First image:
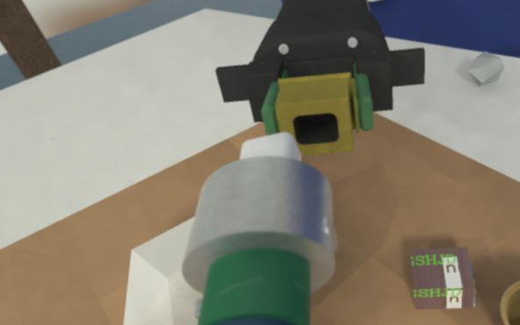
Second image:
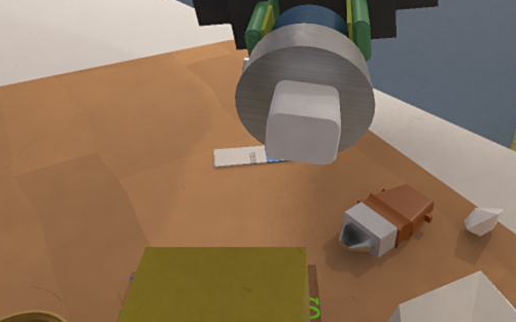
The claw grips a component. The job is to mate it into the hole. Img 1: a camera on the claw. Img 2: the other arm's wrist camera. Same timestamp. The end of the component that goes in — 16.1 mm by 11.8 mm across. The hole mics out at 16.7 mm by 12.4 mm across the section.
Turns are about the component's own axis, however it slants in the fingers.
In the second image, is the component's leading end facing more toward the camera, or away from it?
toward
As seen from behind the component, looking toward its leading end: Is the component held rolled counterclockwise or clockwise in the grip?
counterclockwise
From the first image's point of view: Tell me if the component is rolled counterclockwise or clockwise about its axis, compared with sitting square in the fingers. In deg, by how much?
counterclockwise, 13.5 degrees
